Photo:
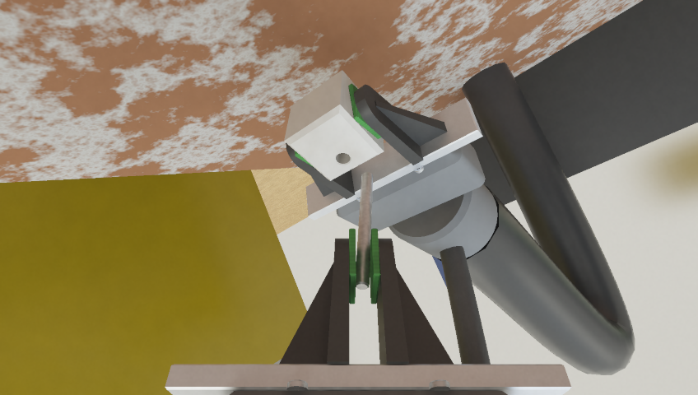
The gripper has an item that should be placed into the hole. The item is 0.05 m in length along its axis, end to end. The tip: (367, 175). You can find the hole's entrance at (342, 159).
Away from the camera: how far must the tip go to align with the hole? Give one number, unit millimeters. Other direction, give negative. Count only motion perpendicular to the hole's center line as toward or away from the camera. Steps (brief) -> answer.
Tip at (367, 175), hole at (342, 159)
Gap along the axis ≈ 9.5 mm
Pushed straight in, it lands at (367, 159)
Its miss has a component of 0.2 px nearer to the camera
Scale that way ≈ 1.78 px/mm
Offset = 0.2 / 1.78 = 0.1 mm
=> 0.1

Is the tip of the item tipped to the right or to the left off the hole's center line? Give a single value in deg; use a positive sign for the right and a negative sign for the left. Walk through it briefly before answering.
Tip at (367, 175)
50 mm back along its center line: (361, 286)
If it were straight, that would be at (368, 286)
The difference has a component of 6.7 px to the left
At about 3.17 px/mm, that's 6.7 / 3.17 = 2.1 mm
Its back end leans asin(2.1 / 50) = 2° that way, so its tip points to the right
=> 2
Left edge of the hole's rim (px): (335, 158)
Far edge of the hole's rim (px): (343, 164)
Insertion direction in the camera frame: [0.02, -0.74, 0.67]
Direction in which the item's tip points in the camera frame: [0.07, -0.74, 0.67]
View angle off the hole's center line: 42°
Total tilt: 2°
